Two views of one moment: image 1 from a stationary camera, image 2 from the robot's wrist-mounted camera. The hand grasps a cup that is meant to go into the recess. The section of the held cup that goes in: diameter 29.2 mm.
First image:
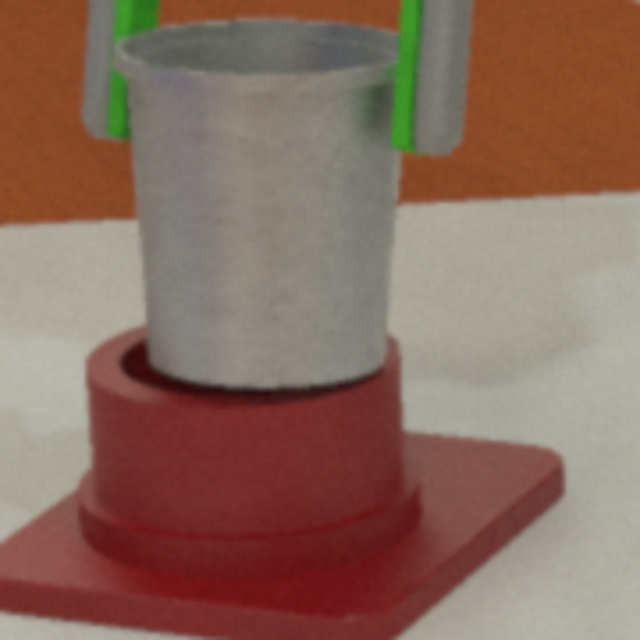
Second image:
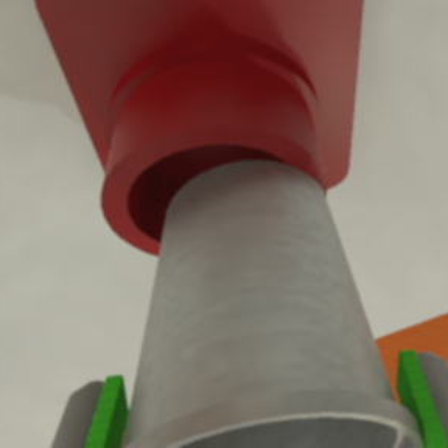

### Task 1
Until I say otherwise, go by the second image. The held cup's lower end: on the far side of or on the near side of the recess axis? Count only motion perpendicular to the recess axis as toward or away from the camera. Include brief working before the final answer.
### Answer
The second image: leading end at (248, 218), recess at (218, 203)
The first image: leading end at (267, 357), recess at (242, 357)
Let g be the gap along the axis, d the offset away from the second image's camera, and s the offset to the right in the second image
s ≈ 5.4 mm
In the second image it looks 2.9 mm out along the axis: 0.81 g + 0.58 d - 0.02 s = 2.9
In the first image it looks -0.3 mm out along the axis: 0.95 g - 0.26 d - 0.16 s = -0.3
Solving: g = 1.5 mm, d = 3.2 mm
=> far side

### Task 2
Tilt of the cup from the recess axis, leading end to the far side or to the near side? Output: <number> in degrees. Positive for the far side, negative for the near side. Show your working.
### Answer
If it were straight, the cup would be seen about 56° from end-on
It's seen about 51° from end-on
Its tail end leans 56 - 51 = 5° to the near side, so its leading end points to the far side
=> 5

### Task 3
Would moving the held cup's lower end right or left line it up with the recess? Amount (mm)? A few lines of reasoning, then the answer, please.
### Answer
Leading end at (248, 218), recess at (218, 203)
Gap along the axis ≈ 1.5 mm
Pushed straight in, it lands at (248, 211)
Its miss has a component of 29.8 px right
Scale that way ≈ 5.57 px/mm
Offset = 29.8 / 5.57 = 5.4 mm
=> 5.4 mm left
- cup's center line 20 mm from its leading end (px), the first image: (267, 197)
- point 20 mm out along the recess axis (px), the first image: (235, 200)
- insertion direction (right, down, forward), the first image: [0.04, 0.89, 0.46]
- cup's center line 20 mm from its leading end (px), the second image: (257, 329)
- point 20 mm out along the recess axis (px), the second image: (219, 319)
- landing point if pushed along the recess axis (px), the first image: (267, 369)
